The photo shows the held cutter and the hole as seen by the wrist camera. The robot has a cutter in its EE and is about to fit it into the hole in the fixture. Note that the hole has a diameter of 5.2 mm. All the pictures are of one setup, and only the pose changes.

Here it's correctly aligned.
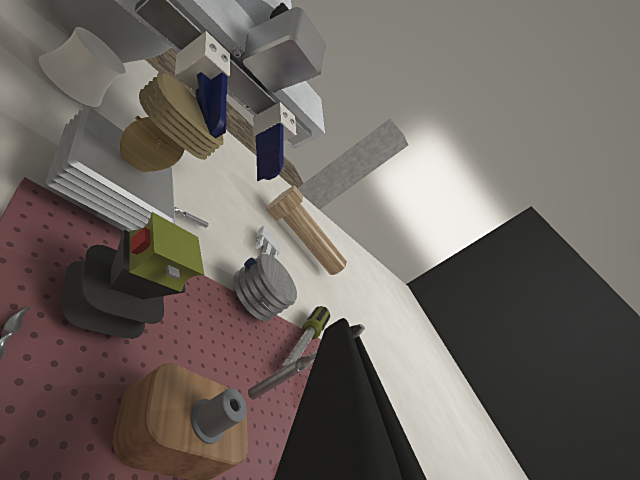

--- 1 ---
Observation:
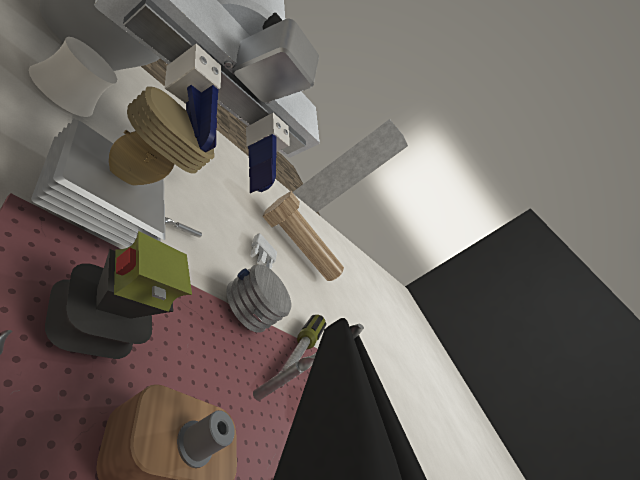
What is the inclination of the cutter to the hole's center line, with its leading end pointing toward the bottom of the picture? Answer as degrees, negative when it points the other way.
+2
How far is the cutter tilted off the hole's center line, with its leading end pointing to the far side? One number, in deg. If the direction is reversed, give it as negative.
+4
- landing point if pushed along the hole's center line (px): (227, 413)
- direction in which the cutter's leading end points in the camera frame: [-0.76, 0.59, 0.28]

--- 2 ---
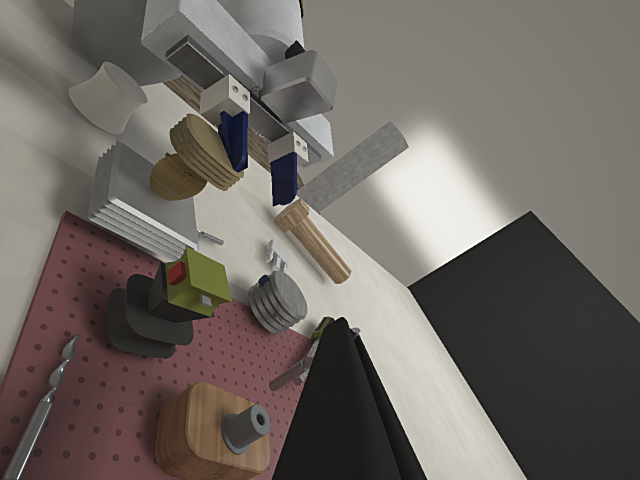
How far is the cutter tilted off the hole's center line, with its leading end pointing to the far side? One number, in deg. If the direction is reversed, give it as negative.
+19
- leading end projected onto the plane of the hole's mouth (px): (246, 402)
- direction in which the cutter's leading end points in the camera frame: [-0.63, 0.59, 0.51]

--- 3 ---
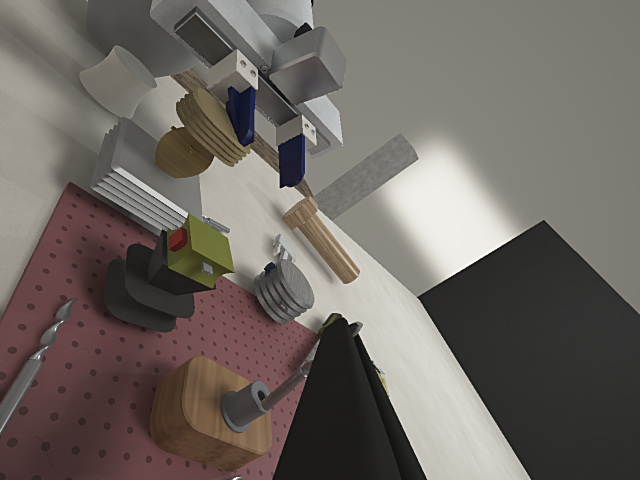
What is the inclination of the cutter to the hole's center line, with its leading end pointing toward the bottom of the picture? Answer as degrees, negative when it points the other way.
+8
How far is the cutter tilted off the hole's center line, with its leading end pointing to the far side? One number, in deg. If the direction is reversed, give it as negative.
+6
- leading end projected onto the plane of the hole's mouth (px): (259, 409)
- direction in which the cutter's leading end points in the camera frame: [-0.68, 0.68, 0.27]

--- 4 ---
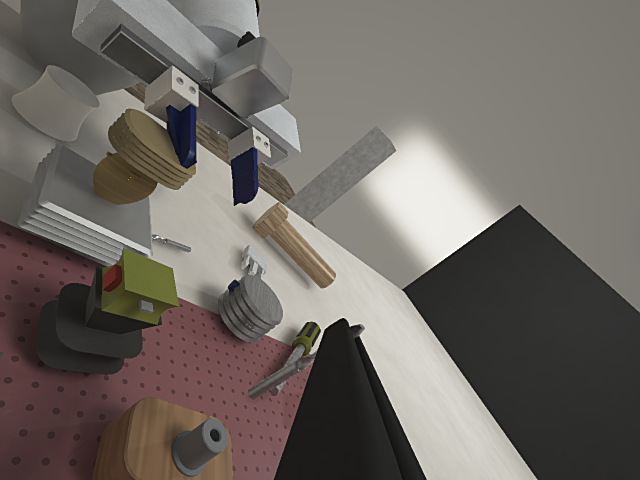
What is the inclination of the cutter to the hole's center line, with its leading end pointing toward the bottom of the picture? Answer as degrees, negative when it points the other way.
-4
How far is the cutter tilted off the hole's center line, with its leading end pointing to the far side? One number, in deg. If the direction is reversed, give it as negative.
0
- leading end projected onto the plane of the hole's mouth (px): (211, 423)
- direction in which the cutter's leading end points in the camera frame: [-0.80, 0.56, 0.22]

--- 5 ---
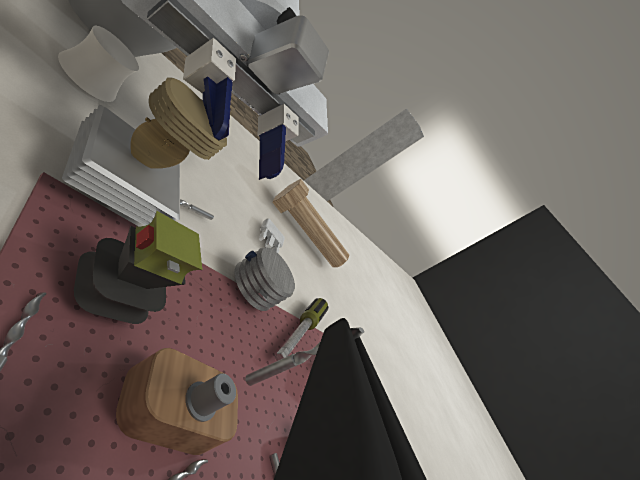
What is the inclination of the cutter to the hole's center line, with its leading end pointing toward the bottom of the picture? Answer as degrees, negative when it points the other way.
-4
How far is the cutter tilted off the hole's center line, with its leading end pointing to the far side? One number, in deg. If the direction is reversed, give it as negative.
+2
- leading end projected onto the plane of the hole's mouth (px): (216, 398)
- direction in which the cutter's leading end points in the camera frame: [-0.83, 0.47, 0.32]

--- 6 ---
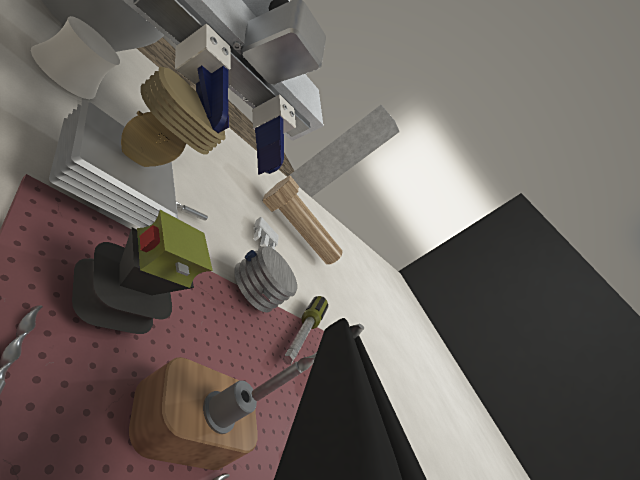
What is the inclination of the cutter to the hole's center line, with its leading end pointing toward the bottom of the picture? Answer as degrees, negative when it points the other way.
+2
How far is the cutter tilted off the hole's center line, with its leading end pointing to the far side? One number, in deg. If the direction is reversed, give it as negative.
+3
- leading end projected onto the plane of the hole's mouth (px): (244, 402)
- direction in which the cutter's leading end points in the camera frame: [-0.77, 0.59, 0.26]

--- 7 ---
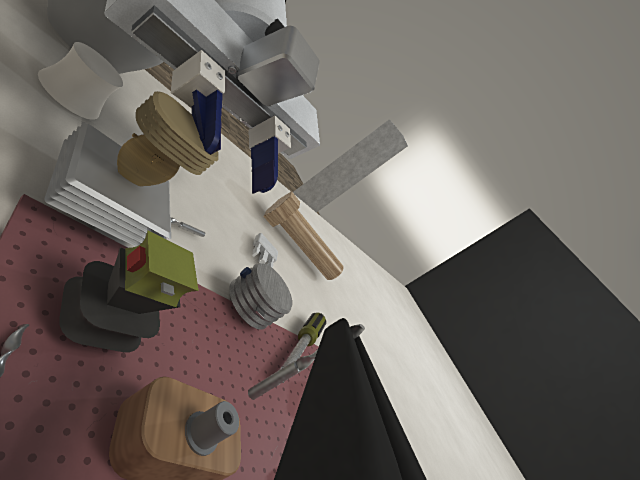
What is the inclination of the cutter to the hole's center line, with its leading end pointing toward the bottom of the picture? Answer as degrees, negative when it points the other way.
0
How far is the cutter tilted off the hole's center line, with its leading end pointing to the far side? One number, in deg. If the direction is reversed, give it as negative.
0
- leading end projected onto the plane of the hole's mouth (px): (220, 413)
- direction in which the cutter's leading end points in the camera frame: [-0.80, 0.56, 0.22]
